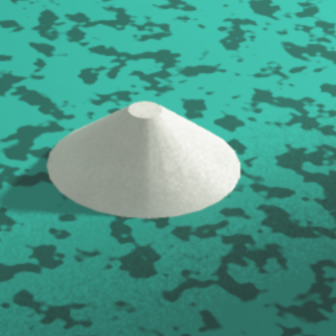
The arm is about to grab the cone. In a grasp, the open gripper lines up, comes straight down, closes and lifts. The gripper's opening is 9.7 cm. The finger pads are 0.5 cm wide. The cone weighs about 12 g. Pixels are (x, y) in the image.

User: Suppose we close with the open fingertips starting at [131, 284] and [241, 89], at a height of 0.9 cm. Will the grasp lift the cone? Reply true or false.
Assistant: false
